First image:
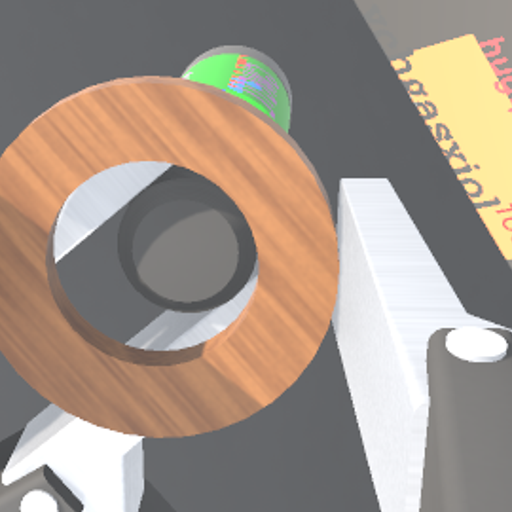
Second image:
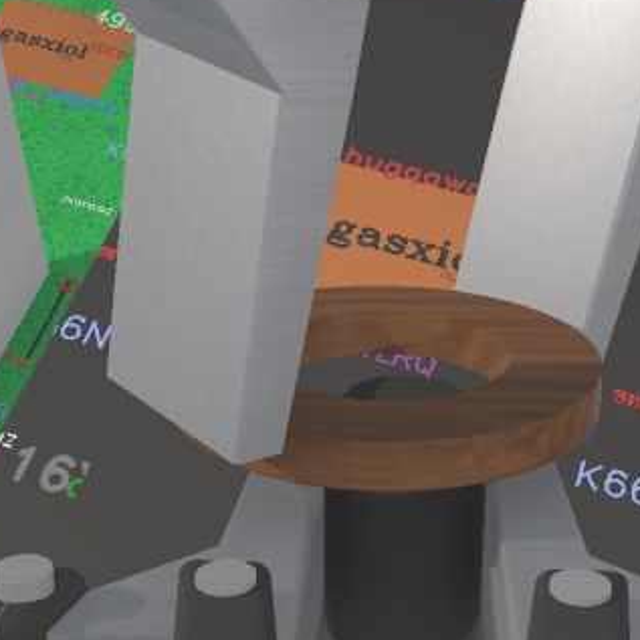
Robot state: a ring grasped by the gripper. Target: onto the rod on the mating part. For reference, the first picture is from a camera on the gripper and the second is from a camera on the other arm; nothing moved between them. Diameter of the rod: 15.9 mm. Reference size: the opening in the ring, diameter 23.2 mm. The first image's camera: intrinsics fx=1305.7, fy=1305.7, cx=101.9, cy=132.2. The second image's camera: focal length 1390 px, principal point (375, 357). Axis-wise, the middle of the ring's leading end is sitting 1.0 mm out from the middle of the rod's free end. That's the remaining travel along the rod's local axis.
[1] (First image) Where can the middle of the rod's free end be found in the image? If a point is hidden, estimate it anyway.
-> (185, 251)

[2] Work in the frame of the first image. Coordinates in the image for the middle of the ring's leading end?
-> (155, 252)

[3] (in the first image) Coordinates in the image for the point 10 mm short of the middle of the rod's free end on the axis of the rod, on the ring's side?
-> (175, 280)

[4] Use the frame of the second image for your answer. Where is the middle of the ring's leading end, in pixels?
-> (384, 397)

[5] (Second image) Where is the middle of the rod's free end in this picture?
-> (406, 398)

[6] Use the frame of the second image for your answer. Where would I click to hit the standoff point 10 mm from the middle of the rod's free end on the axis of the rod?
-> (409, 299)

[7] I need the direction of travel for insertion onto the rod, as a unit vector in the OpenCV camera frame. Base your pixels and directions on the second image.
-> [-0.01, 0.93, 0.36]

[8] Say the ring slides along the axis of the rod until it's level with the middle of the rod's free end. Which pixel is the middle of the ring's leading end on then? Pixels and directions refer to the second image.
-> (384, 407)

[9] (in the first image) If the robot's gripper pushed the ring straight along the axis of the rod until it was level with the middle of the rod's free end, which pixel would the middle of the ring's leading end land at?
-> (156, 250)
